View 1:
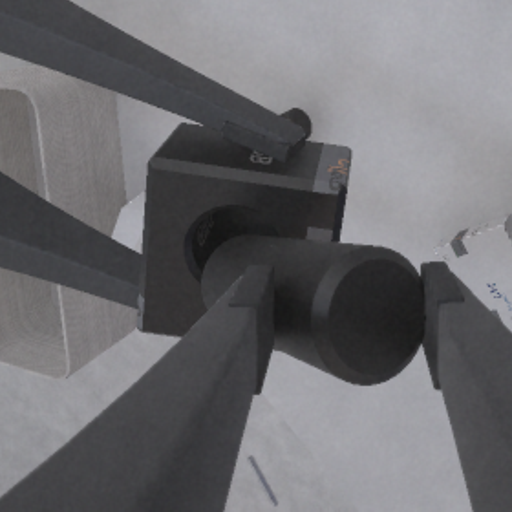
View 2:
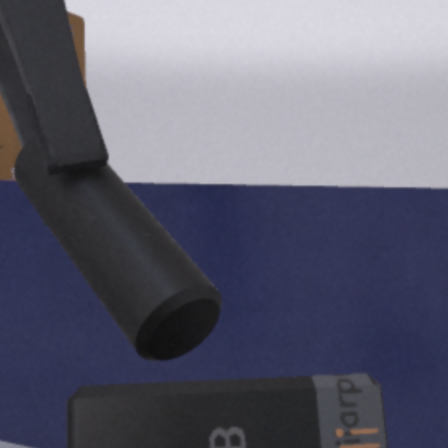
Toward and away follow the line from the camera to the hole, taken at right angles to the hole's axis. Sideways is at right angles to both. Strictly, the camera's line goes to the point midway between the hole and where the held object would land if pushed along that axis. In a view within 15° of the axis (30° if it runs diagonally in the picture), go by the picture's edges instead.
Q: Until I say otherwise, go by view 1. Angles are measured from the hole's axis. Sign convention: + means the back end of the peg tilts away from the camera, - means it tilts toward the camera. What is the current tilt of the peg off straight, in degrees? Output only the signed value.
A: -35

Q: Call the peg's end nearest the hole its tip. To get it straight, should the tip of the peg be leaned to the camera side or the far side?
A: Lean it 35° to the camera side.

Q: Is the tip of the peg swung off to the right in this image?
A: No.

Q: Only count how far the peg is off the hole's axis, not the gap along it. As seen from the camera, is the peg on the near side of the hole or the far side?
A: near

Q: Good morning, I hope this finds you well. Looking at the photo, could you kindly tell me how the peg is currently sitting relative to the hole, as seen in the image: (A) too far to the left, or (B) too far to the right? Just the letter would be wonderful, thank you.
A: B

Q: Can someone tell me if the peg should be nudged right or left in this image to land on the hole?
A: It should be nudged left.
